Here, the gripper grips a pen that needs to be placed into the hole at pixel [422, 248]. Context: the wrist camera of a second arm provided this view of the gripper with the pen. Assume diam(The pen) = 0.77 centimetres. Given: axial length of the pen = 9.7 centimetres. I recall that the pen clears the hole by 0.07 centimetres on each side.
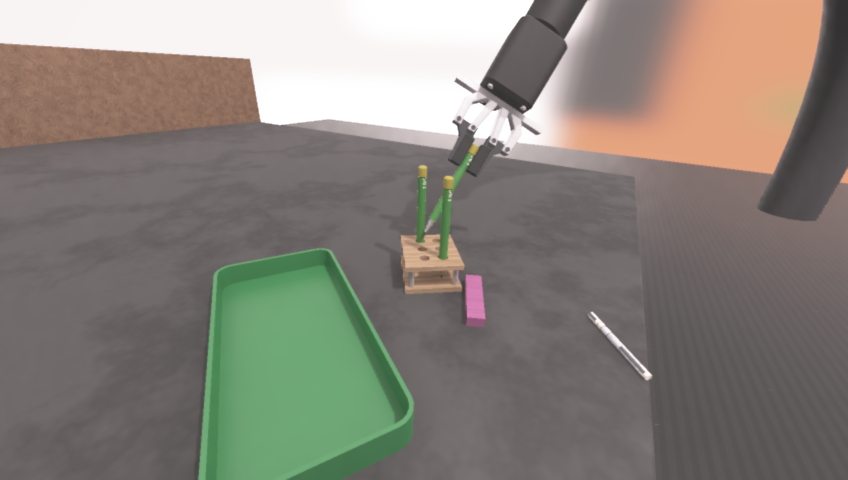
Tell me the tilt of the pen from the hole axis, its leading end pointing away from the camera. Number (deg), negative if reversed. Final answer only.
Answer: -22

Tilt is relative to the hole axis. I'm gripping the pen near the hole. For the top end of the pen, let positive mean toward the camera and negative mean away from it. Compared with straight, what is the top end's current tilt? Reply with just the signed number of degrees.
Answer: -22
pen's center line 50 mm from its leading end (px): (449, 189)
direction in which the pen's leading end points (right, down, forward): [-0.50, 0.86, 0.08]
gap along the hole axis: 10 mm
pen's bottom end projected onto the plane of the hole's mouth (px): (422, 245)
